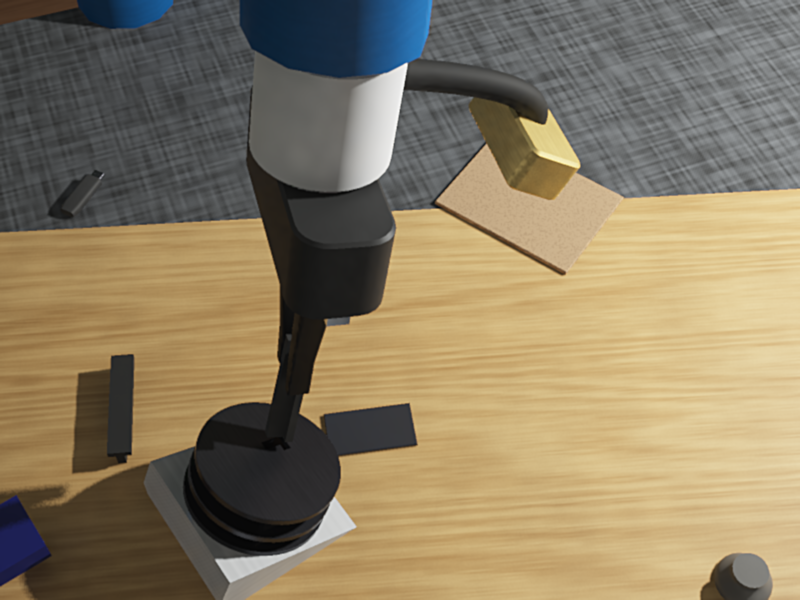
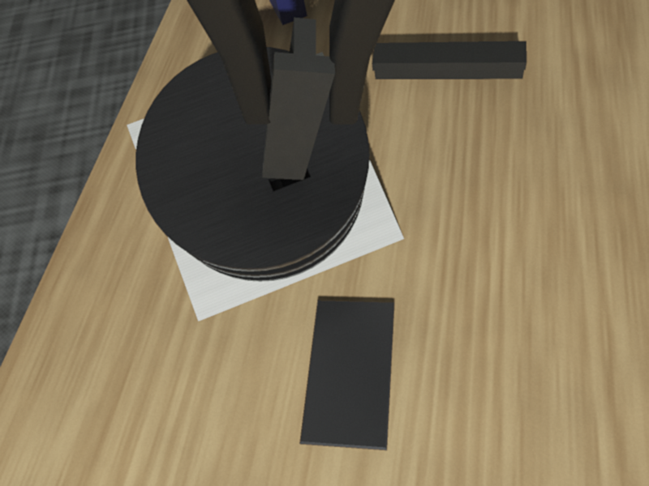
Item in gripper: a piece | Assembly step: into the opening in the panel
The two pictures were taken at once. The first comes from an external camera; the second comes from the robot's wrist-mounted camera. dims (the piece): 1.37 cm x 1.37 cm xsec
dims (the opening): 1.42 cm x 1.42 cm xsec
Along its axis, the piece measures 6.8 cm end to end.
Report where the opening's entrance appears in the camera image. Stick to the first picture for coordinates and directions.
(274, 442)

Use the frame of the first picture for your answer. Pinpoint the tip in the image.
(277, 433)

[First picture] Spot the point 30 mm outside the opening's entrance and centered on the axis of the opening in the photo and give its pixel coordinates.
(288, 407)

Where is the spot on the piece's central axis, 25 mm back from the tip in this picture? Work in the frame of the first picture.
(285, 399)

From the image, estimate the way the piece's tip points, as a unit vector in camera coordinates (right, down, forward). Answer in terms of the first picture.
[-0.23, 0.80, 0.55]

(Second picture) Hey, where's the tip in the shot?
(283, 159)

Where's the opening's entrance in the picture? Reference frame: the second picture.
(284, 166)

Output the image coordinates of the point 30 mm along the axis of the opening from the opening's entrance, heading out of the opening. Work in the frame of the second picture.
(277, 134)

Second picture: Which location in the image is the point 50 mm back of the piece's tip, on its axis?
(297, 84)

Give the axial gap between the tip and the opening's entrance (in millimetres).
7.4 mm

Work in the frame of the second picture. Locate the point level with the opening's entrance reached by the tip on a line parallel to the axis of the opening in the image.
(285, 166)

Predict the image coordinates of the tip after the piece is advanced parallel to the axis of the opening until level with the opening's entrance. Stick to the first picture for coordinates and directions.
(274, 442)

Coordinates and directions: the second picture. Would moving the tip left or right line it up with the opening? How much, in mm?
Left, 0.1 mm

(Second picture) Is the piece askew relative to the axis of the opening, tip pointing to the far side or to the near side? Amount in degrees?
Near side, 2°

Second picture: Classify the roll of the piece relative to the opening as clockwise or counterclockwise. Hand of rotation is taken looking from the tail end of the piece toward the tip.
Clockwise

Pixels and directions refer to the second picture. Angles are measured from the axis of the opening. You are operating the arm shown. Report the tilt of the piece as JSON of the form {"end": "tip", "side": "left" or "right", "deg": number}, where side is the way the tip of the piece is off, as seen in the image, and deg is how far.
{"end": "tip", "side": "left", "deg": 9}

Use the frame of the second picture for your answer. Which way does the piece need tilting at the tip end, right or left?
Right
